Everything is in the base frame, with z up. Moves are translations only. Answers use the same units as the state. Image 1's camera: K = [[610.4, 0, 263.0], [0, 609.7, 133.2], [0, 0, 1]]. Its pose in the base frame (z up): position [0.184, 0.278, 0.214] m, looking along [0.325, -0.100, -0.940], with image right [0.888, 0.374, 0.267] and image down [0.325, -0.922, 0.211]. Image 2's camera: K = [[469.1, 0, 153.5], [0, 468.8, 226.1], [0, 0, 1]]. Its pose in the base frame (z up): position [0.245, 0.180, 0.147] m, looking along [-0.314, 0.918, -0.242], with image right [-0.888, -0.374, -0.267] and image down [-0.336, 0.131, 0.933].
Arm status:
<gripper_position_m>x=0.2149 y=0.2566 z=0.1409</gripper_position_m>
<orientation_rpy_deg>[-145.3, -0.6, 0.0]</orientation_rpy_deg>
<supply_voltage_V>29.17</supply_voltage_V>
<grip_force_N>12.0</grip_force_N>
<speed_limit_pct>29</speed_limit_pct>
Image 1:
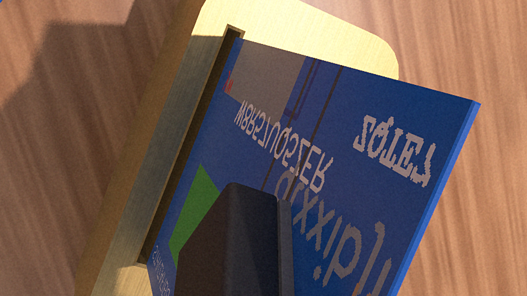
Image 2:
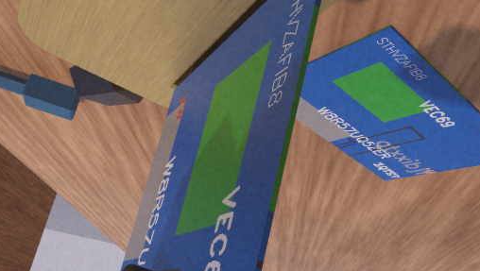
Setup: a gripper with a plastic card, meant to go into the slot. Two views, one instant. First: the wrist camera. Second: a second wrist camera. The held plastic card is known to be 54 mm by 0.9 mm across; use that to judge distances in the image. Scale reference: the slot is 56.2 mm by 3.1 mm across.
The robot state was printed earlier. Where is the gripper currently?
x=0.2149 y=0.2566 z=0.1409

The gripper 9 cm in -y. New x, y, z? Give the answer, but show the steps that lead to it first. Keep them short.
Now at x=0.2149 y=0.2566 z=0.1409
Move by x=0.0000 y=-0.0900 z=0.0000
x: 0.2149 + 0.0000 = 0.2149
y: 0.2566 - 0.0900 = 0.1666
z: 0.1409 + 0.0000 = 0.1409
Answer: x=0.2149 y=0.1666 z=0.1409
